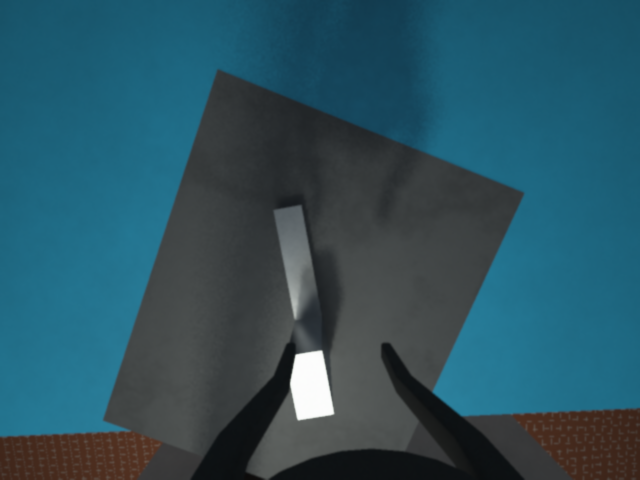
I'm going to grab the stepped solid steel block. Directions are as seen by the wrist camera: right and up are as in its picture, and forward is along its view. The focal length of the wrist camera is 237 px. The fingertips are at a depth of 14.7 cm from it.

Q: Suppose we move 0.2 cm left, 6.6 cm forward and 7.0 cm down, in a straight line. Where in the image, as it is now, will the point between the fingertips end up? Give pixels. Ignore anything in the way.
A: [330, 393]

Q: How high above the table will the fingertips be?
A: 3.5 cm

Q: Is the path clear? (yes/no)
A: no

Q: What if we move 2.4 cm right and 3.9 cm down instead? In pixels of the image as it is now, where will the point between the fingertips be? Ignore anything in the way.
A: [376, 414]

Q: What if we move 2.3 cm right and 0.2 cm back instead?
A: [376, 352]
